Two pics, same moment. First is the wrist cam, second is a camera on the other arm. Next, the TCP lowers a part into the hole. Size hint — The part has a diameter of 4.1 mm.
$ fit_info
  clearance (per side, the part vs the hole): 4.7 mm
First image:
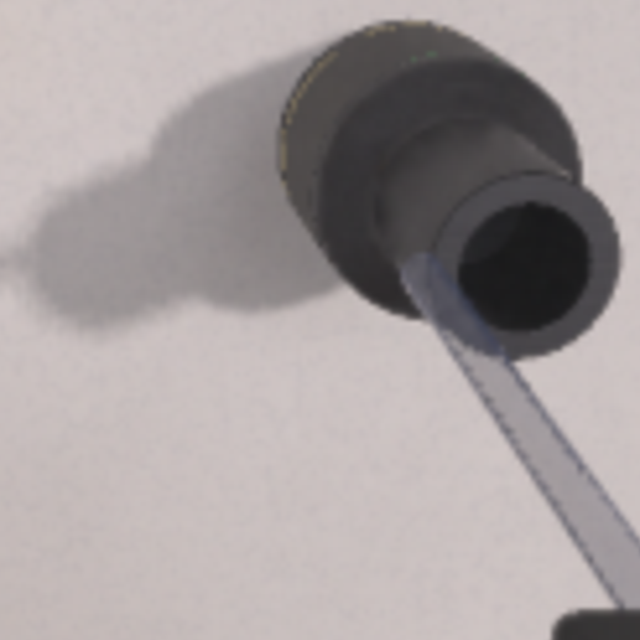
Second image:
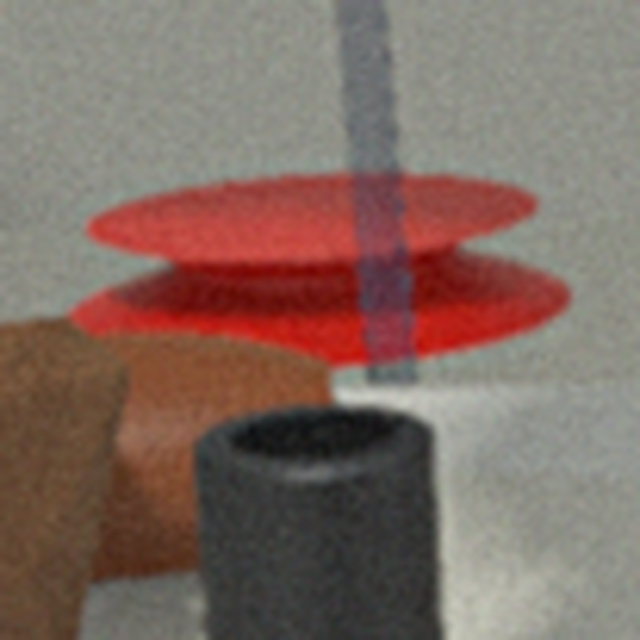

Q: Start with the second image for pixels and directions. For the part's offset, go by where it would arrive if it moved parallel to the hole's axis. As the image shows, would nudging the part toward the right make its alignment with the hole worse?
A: Yes

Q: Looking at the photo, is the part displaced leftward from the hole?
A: No

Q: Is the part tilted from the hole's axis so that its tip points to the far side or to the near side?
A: near side

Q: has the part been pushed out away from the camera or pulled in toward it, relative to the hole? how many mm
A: pushed out away from the camera, 8.5 mm

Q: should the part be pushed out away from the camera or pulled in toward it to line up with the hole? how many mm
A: pulled in toward the camera, 8.5 mm
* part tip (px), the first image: (421, 272)
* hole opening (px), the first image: (524, 268)
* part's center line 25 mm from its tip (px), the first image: (473, 348)
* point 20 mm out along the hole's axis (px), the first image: (575, 317)
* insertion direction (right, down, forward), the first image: [0.00, -0.39, 0.92]
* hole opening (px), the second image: (313, 435)
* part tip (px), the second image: (392, 382)
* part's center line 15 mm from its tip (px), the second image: (377, 207)
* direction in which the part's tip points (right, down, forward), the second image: [0.08, 0.98, 0.15]
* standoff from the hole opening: 1.7 mm
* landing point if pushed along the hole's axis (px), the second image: (393, 401)
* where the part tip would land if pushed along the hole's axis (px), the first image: (418, 268)

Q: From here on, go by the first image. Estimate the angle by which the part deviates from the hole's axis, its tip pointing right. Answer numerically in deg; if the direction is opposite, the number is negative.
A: 0
